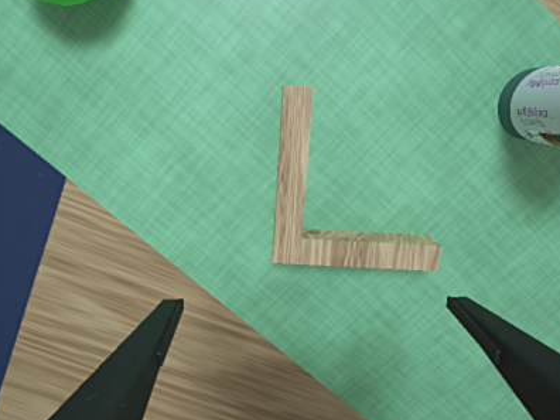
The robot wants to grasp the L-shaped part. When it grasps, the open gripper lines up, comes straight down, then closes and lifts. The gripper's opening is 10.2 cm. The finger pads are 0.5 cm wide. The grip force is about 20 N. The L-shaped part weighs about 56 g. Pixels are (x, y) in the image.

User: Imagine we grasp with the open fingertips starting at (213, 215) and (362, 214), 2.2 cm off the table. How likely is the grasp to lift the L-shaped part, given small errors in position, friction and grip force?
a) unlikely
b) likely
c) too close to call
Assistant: c
